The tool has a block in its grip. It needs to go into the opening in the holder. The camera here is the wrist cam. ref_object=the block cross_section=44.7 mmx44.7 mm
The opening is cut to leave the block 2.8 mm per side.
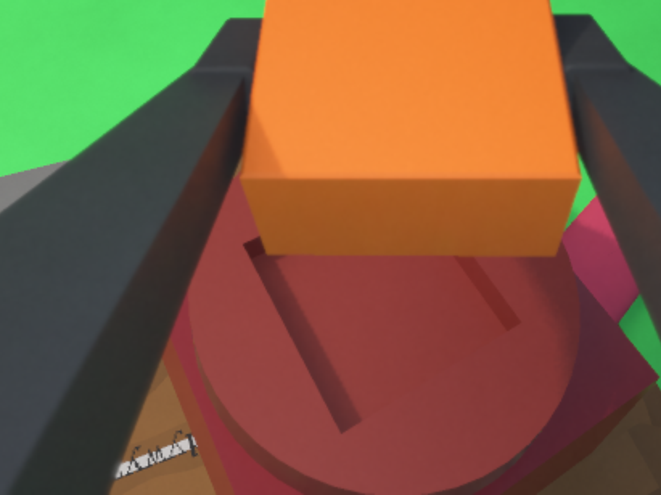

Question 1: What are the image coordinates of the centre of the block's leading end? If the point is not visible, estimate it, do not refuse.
(407, 133)
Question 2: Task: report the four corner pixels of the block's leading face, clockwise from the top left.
(295, 37), (520, 35), (550, 254), (271, 252)
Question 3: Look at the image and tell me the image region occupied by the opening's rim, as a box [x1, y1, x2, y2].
[242, 167, 521, 434]
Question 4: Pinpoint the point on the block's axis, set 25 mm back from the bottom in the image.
(406, 45)
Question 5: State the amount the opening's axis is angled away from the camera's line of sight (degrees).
28°
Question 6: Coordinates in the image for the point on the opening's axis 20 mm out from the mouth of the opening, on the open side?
(388, 240)
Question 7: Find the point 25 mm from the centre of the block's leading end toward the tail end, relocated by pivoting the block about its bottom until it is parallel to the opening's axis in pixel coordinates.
(429, 33)
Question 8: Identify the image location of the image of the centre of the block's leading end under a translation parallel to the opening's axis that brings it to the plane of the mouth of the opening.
(369, 314)
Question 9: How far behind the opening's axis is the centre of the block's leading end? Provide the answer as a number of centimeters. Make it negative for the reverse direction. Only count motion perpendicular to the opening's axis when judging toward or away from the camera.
-0.8
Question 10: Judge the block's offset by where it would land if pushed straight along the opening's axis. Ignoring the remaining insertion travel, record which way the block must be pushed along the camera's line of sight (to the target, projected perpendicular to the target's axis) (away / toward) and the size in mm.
Away, 8 mm
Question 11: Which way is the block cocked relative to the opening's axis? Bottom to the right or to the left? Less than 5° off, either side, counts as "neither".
Right
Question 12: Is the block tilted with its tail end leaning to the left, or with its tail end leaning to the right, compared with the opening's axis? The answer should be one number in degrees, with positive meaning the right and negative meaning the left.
-7
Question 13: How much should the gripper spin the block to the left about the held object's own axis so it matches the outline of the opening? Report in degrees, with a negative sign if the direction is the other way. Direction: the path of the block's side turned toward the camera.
-32
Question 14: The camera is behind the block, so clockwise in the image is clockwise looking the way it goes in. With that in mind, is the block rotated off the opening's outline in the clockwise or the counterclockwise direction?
It's rotated off in the clockwise direction.
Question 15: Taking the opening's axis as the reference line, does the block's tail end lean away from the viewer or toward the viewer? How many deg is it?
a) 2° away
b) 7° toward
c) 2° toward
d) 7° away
b
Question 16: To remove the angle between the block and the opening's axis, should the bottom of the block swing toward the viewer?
Yes
